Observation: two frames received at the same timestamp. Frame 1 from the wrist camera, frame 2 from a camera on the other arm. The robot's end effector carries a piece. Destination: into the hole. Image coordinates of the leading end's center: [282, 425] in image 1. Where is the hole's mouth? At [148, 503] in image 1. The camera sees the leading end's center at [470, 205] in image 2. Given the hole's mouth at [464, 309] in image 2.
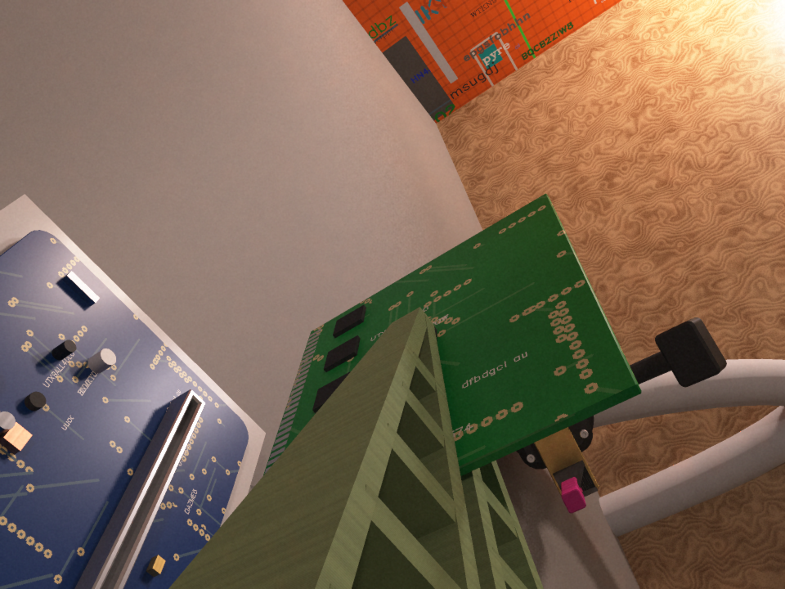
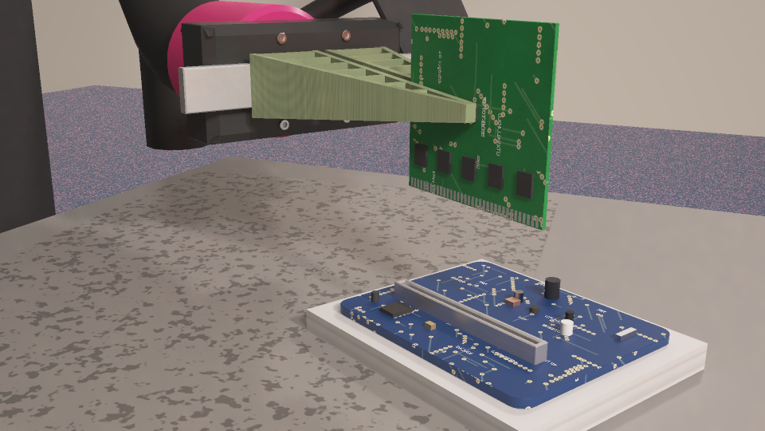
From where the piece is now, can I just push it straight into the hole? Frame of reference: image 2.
Not yet. Roll the piece 3 degrees counterclockwise, as seen from its tail end. Move the piece 1.0 mm left and 1.1 mm toward the camera. Then push it straight in.
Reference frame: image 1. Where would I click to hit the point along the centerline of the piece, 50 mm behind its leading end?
[494, 310]
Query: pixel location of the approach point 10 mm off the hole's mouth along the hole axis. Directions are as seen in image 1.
[180, 486]
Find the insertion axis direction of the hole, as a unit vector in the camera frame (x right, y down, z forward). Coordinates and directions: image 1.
[-0.82, 0.48, 0.31]
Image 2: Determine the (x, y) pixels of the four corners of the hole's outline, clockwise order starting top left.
[401, 282], [406, 281], [538, 340], [534, 342]
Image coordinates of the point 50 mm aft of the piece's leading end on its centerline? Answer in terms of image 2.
[476, 68]
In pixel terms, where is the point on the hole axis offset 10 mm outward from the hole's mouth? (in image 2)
[465, 284]
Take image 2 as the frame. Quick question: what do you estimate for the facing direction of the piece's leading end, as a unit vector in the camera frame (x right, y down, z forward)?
[-0.01, 0.96, 0.28]
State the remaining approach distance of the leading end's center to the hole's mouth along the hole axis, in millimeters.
40.5 mm
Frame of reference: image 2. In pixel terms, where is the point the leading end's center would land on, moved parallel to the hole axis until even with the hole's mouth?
[466, 307]
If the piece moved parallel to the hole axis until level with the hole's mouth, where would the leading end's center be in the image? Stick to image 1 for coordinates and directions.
[143, 500]
